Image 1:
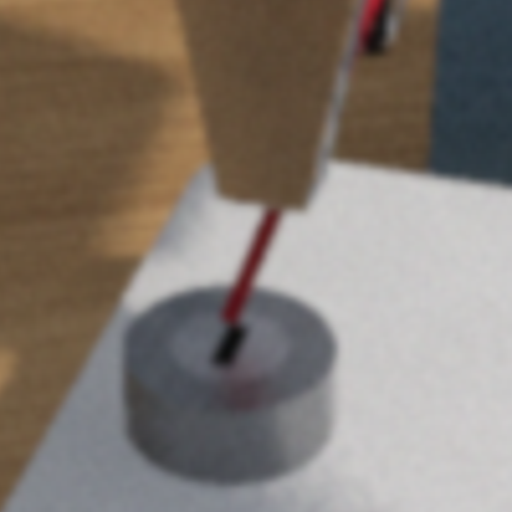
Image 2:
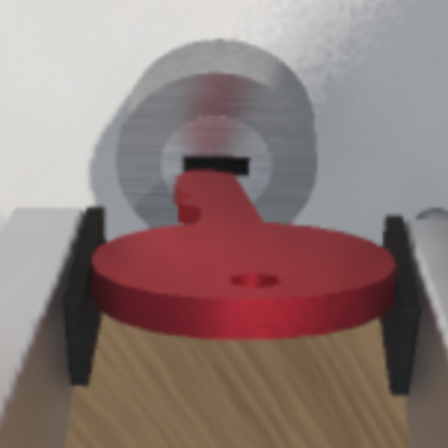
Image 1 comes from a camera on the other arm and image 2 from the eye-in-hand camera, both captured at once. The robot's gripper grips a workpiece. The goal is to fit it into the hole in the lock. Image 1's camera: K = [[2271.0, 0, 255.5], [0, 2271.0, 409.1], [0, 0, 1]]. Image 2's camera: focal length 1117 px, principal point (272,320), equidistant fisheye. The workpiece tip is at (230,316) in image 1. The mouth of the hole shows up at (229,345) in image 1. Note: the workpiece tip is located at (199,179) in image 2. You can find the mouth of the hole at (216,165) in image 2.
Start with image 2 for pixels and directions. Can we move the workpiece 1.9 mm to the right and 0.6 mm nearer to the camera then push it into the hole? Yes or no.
No. Swing the workpiece's tail end 6 degrees to the left and 19 degrees further from the camera, pivoting on its tip. Then make that move, and guide it straight in.

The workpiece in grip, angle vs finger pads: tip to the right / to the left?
left
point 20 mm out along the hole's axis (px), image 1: (230,200)
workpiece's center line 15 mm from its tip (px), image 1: (266,230)
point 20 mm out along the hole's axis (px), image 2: (209,253)
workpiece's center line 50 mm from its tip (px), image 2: (253,296)
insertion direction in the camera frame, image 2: [0.00, -0.59, 0.81]
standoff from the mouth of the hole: 2.8 mm
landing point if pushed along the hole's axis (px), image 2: (201,168)
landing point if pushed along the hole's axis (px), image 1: (230,335)
